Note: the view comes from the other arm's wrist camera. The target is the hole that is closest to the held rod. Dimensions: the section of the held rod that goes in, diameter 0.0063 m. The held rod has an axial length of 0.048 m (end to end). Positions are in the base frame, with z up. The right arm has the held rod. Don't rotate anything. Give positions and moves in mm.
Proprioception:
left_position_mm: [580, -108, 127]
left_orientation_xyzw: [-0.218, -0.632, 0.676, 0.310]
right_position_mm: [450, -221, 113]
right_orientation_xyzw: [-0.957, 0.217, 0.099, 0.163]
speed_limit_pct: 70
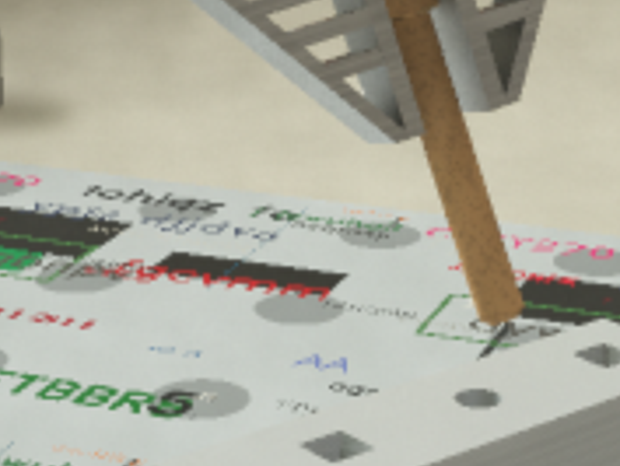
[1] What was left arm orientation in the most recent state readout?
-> [-0.218, -0.632, 0.676, 0.310]

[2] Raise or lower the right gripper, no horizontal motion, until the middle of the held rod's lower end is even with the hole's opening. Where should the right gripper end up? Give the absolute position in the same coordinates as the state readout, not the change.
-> [450, -221, 102]
